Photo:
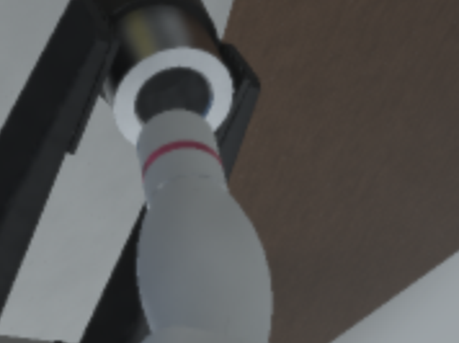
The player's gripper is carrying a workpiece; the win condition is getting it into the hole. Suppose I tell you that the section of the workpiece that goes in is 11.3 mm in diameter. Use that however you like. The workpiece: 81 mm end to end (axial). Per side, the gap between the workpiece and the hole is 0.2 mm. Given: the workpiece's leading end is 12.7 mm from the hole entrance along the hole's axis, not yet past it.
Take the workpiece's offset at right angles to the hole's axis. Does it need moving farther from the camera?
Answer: Yes.
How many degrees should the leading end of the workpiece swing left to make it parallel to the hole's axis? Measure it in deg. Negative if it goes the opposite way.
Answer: 7
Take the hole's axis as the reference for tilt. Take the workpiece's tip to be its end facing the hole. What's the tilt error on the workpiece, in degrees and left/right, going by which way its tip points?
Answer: 7° right
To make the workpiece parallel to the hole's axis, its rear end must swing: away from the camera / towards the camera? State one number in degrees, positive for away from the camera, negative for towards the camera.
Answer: 2
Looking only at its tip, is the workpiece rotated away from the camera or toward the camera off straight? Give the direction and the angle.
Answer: Away from the camera, 2°
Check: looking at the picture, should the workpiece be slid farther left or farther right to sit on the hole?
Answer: Farther right
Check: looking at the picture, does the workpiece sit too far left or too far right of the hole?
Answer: Too far left
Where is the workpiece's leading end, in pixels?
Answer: (175, 140)
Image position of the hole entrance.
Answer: (174, 102)
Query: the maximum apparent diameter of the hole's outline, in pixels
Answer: 76 px
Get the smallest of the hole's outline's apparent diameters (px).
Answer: 61 px
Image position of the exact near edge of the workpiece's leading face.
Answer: (163, 112)
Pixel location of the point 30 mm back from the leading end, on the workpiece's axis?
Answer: (205, 289)
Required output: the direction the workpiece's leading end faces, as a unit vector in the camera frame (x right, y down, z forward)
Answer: [-0.17, -0.76, 0.63]
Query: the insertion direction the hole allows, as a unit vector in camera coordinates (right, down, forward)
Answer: [-0.30, -0.74, 0.61]
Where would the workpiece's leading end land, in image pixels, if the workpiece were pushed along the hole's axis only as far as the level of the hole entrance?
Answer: (153, 89)
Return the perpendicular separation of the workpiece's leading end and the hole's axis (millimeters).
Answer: 4.3 mm
